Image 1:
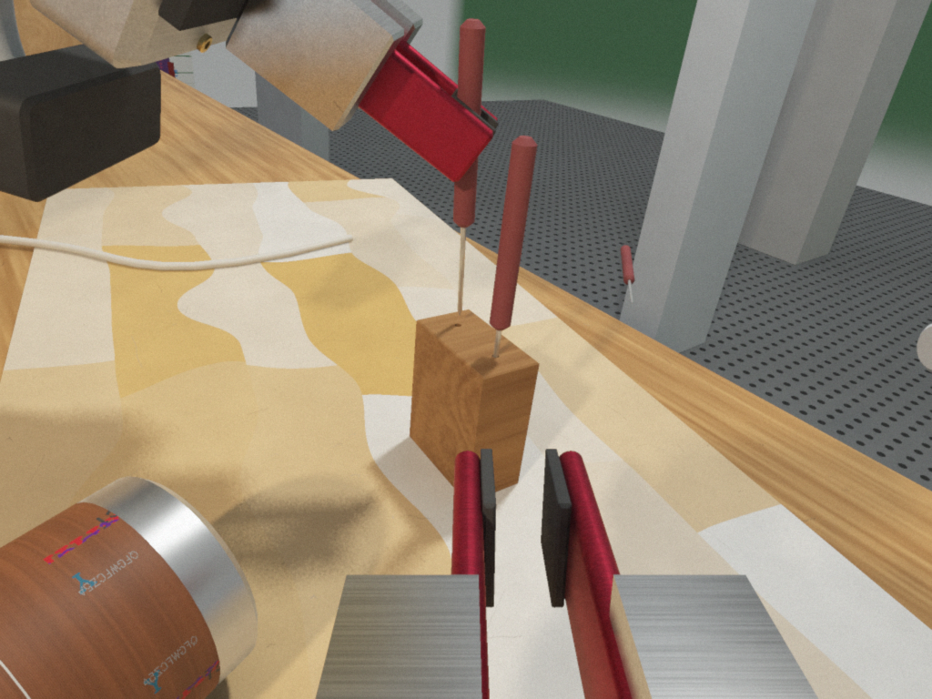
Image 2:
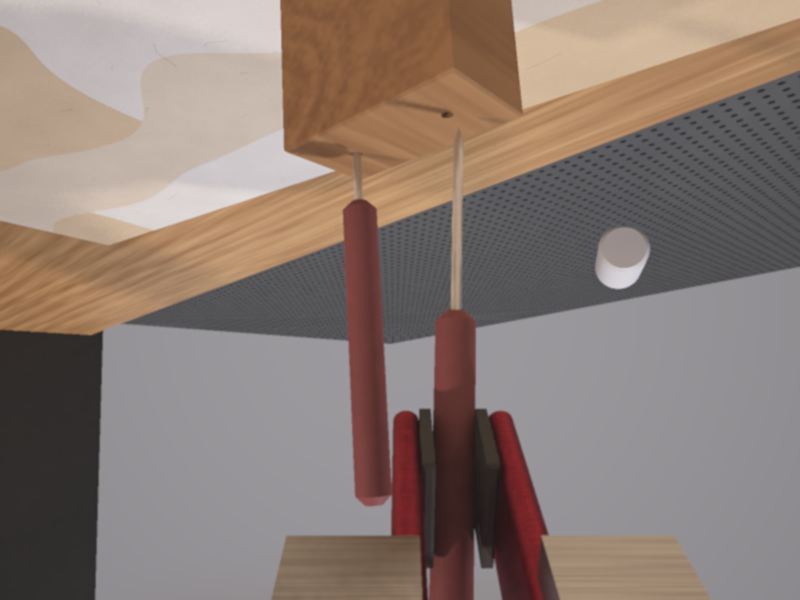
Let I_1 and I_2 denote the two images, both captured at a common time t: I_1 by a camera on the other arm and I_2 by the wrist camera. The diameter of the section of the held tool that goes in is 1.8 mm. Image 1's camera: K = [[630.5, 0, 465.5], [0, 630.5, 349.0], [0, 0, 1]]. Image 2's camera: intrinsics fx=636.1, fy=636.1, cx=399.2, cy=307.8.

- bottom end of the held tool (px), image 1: (459, 315)
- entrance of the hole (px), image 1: (458, 325)
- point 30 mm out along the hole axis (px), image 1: (466, 245)
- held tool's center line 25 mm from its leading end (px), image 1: (462, 251)
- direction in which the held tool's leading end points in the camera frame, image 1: [-0.04, 0.82, 0.58]
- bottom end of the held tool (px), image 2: (458, 128)
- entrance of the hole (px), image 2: (447, 115)
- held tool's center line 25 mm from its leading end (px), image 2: (456, 259)
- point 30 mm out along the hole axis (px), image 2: (459, 273)
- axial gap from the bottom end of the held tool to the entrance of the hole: 0.0028 m
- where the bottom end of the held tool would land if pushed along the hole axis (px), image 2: (457, 114)
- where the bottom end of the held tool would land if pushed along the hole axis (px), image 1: (458, 322)
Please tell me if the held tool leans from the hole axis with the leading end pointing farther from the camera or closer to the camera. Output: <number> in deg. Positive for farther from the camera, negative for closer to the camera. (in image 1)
5
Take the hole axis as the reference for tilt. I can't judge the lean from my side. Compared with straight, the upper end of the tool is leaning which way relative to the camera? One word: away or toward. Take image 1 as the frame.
toward
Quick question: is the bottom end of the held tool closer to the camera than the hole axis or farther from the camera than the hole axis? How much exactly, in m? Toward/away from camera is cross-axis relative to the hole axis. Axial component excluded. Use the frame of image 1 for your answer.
0.0019 m farther
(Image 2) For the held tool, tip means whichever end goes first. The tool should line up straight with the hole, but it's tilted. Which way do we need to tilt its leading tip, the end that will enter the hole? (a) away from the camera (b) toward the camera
b
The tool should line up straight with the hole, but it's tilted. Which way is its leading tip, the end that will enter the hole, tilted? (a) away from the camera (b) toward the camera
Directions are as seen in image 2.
a
